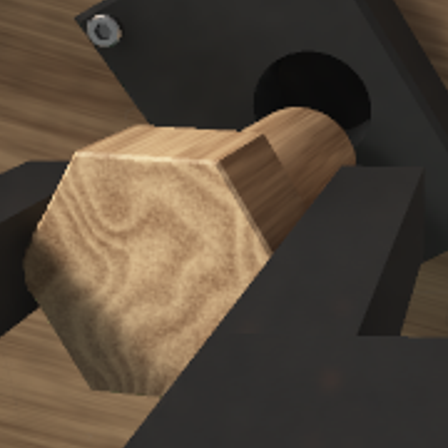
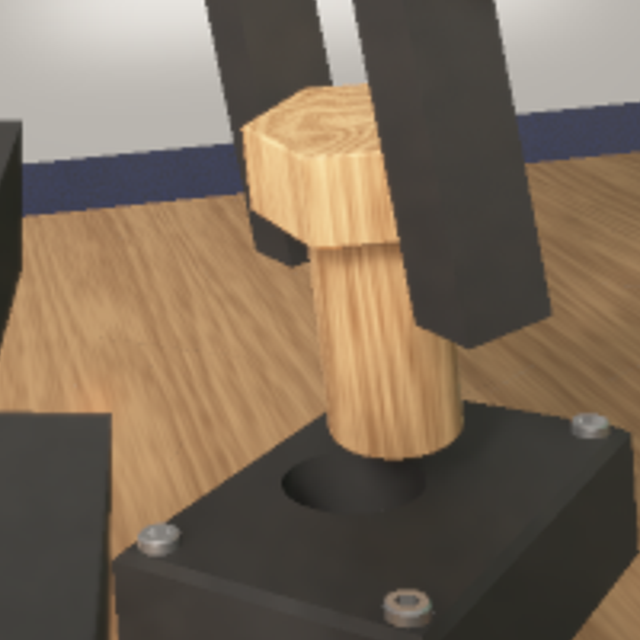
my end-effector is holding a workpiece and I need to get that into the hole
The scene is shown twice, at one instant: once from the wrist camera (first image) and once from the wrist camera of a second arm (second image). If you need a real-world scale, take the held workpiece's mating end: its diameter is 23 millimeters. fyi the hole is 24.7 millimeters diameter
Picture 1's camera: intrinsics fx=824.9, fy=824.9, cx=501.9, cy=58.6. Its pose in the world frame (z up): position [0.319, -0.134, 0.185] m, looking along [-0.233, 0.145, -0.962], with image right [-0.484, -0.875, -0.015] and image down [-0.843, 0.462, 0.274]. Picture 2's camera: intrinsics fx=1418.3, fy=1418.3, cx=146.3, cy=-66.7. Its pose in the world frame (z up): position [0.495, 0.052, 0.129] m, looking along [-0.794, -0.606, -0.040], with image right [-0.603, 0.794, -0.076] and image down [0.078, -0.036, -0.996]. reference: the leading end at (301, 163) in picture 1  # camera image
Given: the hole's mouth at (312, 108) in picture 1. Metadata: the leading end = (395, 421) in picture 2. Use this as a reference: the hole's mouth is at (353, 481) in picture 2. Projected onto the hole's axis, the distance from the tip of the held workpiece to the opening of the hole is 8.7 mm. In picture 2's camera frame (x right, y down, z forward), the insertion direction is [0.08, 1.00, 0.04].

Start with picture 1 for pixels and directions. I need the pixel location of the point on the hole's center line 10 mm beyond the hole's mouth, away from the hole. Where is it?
(300, 125)

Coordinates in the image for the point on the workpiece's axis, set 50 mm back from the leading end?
(171, 265)

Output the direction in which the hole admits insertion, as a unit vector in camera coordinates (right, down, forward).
[0.02, -0.27, 0.96]

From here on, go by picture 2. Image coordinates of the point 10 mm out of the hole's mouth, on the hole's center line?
(349, 423)

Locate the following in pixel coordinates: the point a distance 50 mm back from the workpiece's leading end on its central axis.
(366, 146)

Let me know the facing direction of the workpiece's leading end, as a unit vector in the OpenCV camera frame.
[0.13, 0.97, 0.19]

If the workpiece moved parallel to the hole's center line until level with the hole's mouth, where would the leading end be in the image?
(398, 470)

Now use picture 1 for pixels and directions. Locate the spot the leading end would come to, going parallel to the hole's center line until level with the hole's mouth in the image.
(311, 146)

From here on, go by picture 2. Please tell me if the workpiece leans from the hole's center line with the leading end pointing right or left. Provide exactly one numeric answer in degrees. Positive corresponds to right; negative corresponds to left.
+2

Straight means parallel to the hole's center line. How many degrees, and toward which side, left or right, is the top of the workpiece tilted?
2 degrees, left

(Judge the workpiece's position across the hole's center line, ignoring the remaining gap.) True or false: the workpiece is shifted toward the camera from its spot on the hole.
False

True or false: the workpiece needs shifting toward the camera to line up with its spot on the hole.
True

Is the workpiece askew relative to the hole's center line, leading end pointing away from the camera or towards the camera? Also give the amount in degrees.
away, 9 degrees

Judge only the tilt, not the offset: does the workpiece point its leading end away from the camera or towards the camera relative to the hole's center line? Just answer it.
away

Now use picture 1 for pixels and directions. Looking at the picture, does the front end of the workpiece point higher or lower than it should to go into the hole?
lower

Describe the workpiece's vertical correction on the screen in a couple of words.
Move it up

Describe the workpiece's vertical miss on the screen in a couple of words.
Too far down
